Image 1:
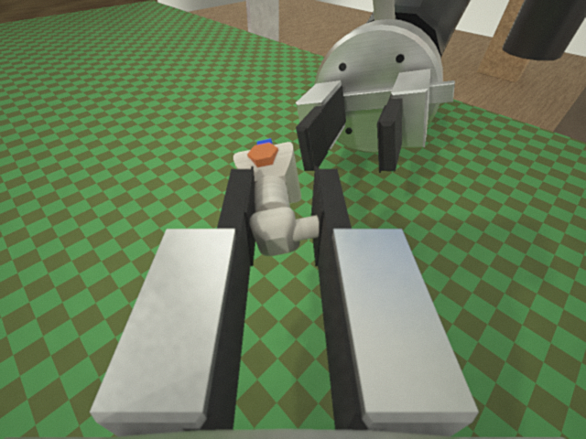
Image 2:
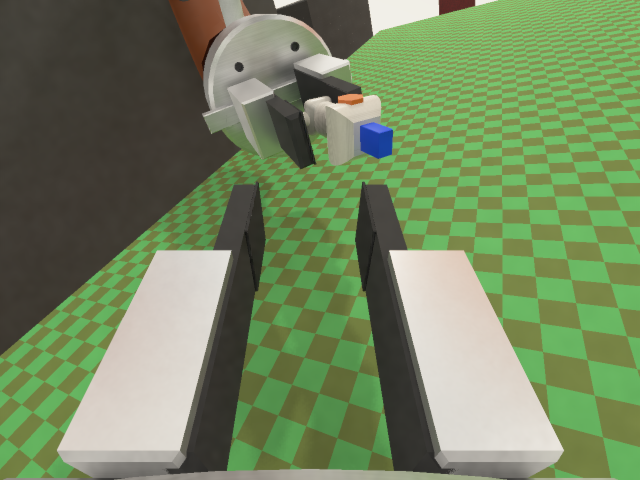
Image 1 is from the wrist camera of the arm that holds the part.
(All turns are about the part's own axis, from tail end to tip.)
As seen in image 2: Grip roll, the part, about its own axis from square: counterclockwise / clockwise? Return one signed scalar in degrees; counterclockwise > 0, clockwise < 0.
-9.7

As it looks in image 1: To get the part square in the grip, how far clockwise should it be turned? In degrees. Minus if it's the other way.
9.7

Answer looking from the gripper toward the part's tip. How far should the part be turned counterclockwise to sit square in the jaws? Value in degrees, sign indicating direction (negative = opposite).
-9.7

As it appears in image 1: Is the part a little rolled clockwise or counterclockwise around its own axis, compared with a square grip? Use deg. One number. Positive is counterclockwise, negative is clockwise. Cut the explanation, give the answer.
9.7
